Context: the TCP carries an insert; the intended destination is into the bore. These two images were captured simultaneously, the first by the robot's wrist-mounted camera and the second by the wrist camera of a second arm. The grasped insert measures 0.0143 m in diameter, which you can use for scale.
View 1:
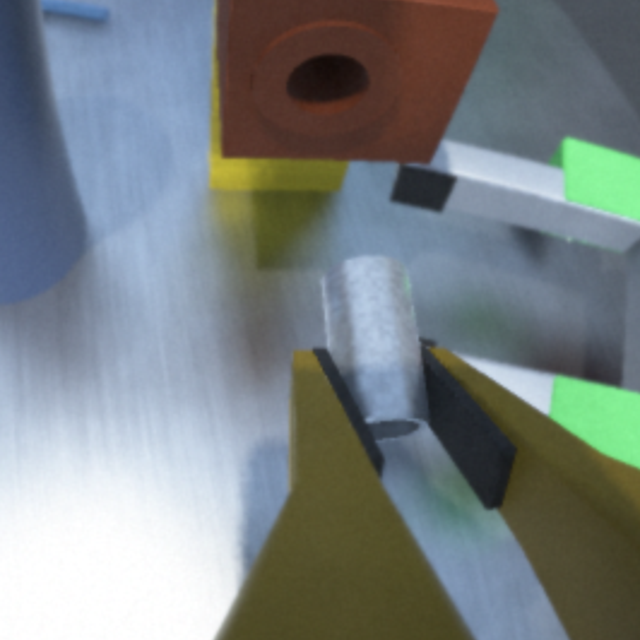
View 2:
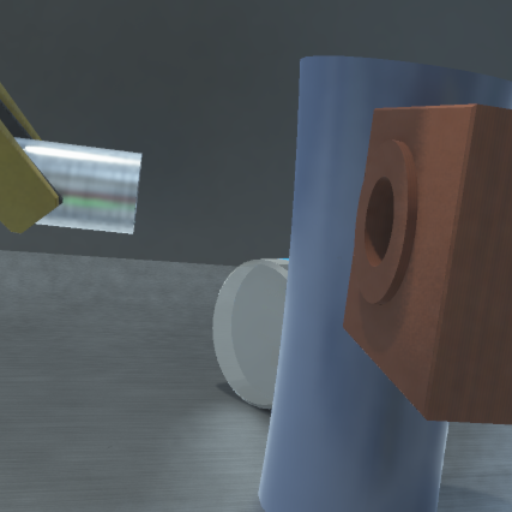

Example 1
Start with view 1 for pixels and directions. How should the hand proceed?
It's lined up and straight, so guide it straight in.
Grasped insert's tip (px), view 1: (364, 278)
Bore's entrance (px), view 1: (328, 85)
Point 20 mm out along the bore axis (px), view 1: (342, 159)
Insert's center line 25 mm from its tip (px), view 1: (382, 427)
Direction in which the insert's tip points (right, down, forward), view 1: [0.00, -0.89, 0.46]
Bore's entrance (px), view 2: (378, 221)
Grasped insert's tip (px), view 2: (137, 193)
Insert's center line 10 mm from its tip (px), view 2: (78, 186)
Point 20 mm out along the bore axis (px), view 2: (275, 209)
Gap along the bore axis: 45.0 mm
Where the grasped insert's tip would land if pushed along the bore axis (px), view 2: (379, 221)
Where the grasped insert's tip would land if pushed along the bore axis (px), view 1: (329, 85)
